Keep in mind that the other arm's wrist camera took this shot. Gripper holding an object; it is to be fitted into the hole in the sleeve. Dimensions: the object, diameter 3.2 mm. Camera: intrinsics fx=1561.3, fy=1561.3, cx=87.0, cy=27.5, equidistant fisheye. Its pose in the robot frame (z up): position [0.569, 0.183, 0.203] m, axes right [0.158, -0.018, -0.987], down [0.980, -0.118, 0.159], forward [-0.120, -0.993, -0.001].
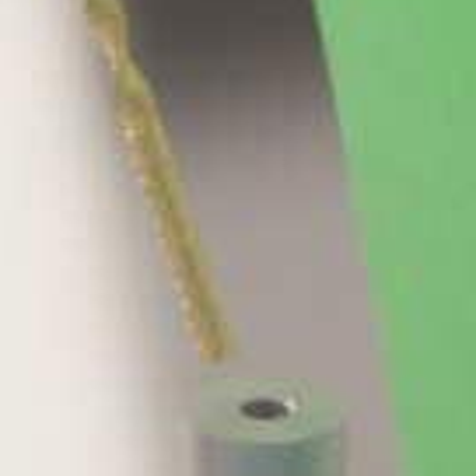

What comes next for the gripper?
Tilt the object's rear end 17 degrees right and 2 degrees closer to the camera, pivoting on its leading end. Shift the object 4.0 mm right and 4.1 mm closer to the camera. Then push it straight in.
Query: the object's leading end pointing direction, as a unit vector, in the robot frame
[0.96, -0.21, -0.17]
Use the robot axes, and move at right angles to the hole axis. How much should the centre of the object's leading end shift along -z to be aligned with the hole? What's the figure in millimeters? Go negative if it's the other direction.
+3.4
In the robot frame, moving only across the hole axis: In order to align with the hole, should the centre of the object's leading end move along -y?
No
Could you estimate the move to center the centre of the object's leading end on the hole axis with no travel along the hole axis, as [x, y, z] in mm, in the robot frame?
[1.7, 4.2, -3.4]
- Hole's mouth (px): [265, 408]
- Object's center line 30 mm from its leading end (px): [112, 40]
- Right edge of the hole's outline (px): [291, 407]
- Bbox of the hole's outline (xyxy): [239, 397, 291, 418]
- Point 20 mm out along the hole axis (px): [265, 188]
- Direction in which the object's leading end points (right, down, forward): [0.32, 0.94, 0.10]
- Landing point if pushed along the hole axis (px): [220, 390]
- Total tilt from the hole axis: 17 degrees
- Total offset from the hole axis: 5.7 mm
